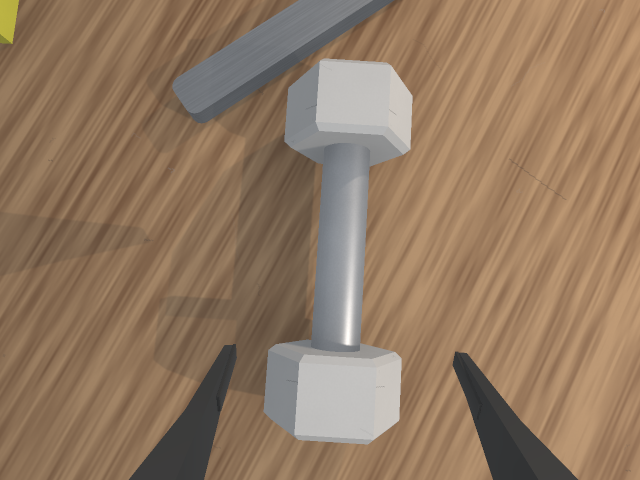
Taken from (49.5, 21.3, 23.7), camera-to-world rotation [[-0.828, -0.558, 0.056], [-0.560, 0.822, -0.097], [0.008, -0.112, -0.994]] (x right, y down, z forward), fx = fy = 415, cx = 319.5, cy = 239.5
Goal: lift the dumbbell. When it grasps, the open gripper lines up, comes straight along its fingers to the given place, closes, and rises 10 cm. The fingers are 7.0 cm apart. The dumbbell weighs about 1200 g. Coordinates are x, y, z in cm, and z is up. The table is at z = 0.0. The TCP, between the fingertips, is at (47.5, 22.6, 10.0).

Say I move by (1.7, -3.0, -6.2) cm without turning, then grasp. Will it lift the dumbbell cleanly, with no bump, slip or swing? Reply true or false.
false
